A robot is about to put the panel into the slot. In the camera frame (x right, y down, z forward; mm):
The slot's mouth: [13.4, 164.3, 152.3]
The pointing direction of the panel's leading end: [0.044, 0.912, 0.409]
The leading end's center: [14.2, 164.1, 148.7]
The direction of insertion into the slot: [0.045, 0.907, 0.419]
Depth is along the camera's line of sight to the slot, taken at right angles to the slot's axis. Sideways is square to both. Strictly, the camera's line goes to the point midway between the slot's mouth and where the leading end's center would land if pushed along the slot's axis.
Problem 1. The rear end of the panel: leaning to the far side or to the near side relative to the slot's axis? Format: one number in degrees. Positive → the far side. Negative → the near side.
1

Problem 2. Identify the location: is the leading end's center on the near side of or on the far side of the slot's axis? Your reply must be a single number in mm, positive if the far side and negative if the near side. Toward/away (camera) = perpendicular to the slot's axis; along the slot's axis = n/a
-3

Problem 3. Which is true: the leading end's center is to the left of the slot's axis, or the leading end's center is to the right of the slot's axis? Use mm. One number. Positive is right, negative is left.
1
